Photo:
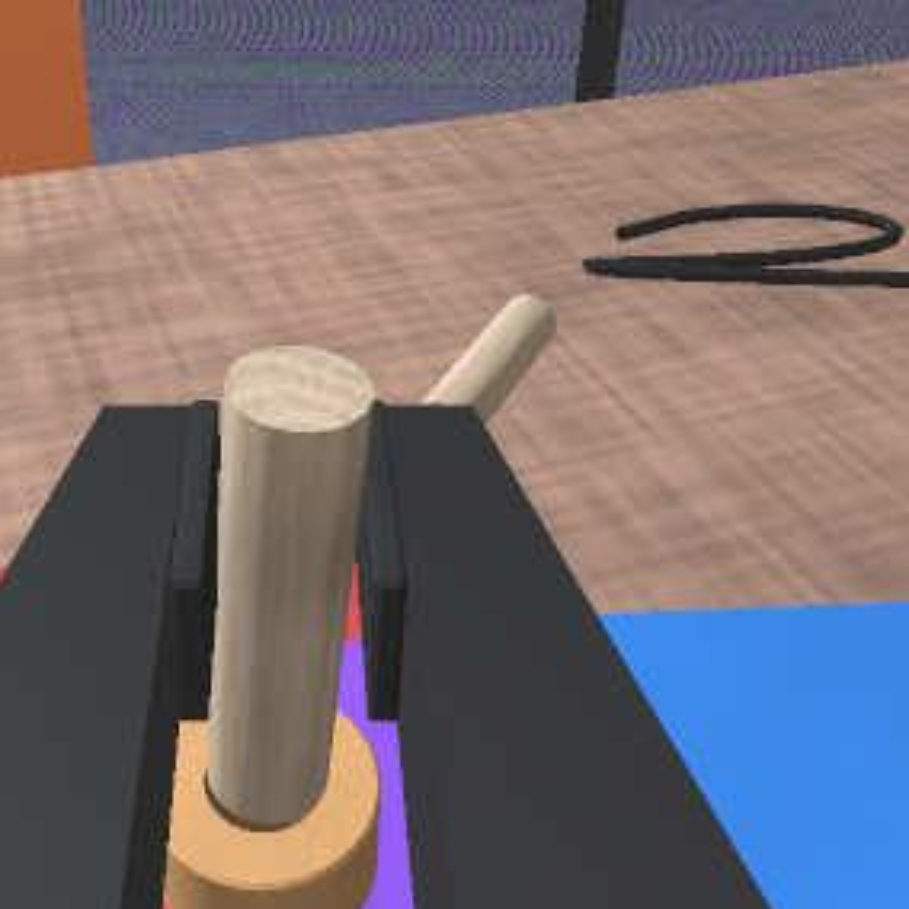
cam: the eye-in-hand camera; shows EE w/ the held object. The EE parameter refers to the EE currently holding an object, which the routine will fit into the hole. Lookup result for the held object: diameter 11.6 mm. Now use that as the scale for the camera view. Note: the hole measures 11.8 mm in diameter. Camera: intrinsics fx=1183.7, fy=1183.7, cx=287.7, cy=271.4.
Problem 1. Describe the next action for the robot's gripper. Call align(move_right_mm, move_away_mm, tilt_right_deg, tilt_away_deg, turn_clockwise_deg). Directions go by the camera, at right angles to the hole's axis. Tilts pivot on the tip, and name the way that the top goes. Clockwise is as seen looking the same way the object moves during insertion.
align(-0.3, 1.2, -4, 0, 0)
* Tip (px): [267, 769]
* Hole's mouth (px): [264, 778]
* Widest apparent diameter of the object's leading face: 122 px
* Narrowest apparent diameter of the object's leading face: 103 px
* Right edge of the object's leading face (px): [328, 770]
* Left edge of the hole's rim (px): [203, 779]
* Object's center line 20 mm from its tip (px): [280, 615]
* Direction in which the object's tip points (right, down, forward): [-0.06, 0.87, 0.49]
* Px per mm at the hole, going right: 10.3
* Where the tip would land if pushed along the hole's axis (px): [268, 788]
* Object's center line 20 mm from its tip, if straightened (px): [266, 615]
